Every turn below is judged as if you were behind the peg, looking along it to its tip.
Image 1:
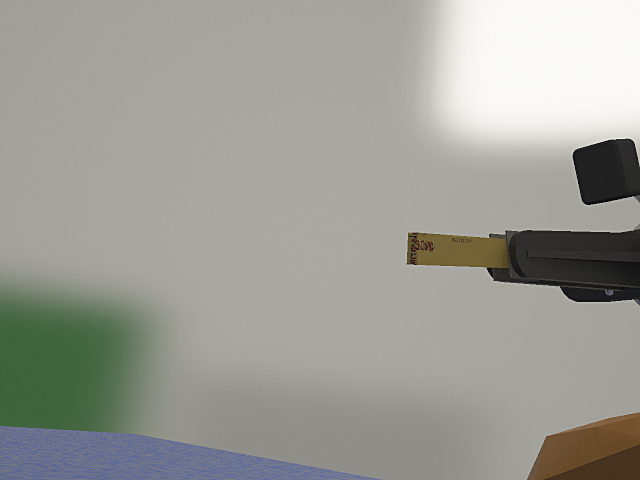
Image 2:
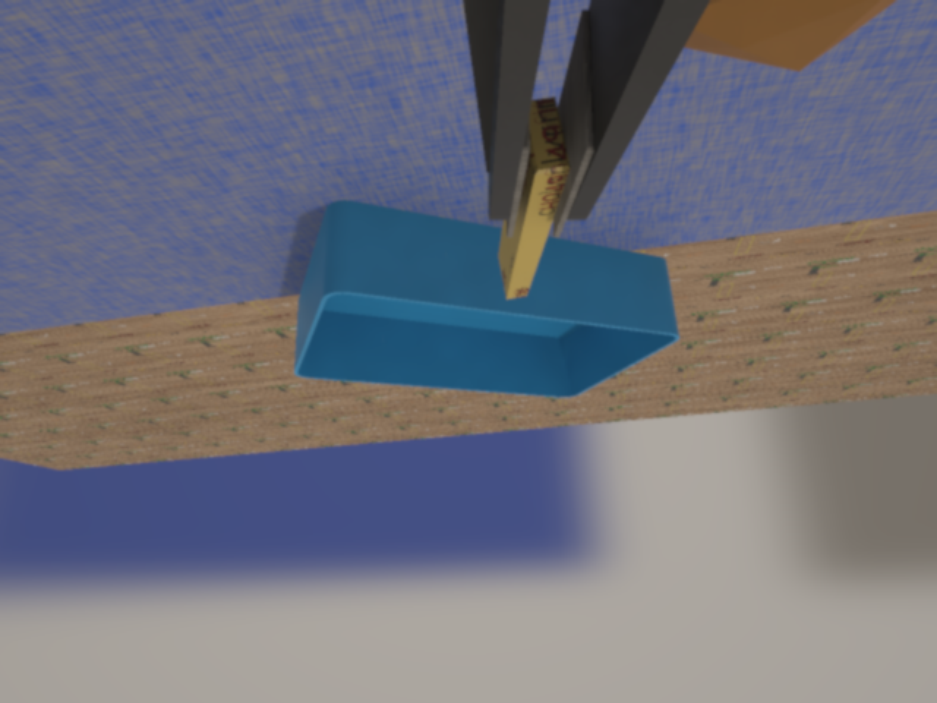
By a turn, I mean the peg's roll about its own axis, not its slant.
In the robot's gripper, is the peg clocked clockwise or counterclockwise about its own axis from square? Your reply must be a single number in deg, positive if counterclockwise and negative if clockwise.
10

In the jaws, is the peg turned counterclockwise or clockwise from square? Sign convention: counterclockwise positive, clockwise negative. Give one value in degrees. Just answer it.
10
